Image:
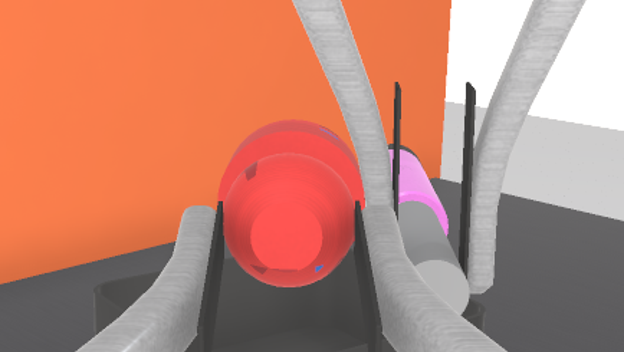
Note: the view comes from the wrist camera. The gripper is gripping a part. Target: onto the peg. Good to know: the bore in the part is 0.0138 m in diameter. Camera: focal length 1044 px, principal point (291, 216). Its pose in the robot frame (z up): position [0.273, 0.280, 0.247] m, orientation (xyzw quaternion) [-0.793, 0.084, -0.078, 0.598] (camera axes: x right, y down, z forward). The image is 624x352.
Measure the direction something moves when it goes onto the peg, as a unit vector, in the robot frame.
[0.26, 0.96, -0.06]
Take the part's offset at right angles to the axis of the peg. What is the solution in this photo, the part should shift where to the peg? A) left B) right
B
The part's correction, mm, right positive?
26.4 mm
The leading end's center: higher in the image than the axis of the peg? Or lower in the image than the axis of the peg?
higher
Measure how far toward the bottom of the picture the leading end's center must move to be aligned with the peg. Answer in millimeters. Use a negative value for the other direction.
21.2
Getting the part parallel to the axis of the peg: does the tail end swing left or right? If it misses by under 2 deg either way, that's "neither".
neither
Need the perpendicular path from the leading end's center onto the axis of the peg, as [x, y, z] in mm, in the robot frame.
[25.7, -8.1, -20.5]
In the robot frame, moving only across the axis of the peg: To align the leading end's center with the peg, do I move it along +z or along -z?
-z
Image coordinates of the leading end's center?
(293, 187)
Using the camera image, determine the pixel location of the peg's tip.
(434, 293)
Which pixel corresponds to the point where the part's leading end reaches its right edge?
(362, 187)
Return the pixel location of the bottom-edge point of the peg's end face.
(433, 326)
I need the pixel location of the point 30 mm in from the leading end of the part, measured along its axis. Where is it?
(287, 227)
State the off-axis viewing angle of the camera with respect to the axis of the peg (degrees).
17.8 deg
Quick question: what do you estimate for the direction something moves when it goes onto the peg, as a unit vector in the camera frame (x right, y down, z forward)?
[0.03, -0.22, 0.98]
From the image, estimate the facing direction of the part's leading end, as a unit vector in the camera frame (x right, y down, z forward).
[0.03, -0.23, 0.97]
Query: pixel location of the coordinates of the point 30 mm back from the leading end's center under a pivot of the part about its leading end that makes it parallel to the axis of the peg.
(287, 225)
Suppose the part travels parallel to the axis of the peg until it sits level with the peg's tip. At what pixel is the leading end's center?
(294, 182)
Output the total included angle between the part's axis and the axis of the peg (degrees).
0.7 deg
